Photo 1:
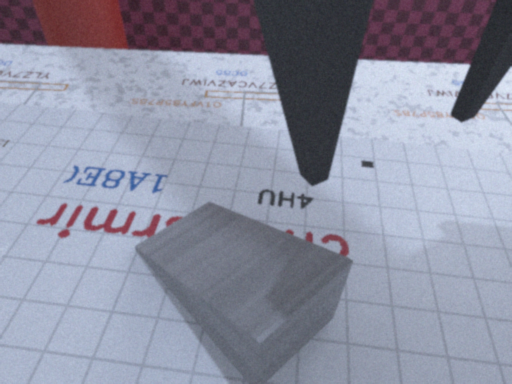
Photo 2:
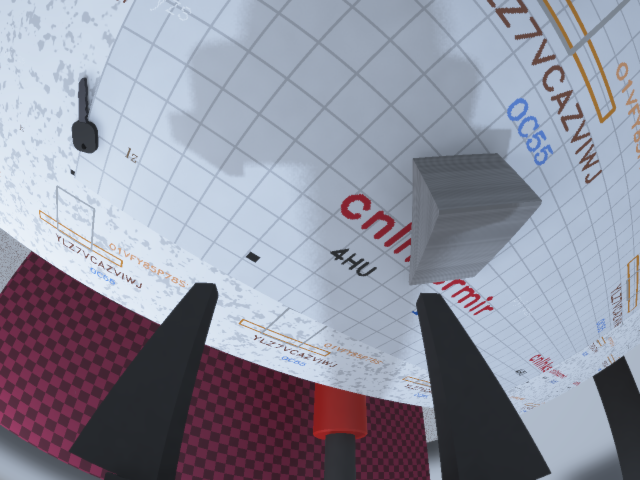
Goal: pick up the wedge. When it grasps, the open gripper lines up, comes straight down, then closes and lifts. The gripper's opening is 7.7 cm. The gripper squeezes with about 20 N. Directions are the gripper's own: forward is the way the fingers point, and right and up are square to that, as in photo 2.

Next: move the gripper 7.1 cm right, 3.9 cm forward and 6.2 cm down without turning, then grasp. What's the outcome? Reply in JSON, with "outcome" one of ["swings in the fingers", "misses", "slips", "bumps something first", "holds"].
{"outcome": "misses"}

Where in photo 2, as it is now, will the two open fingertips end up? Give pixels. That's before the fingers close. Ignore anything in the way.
(369, 310) and (478, 309)

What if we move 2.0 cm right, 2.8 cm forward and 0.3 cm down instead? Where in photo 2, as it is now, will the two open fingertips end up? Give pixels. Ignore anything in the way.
(277, 248) and (443, 255)

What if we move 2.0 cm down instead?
(226, 318) and (405, 326)
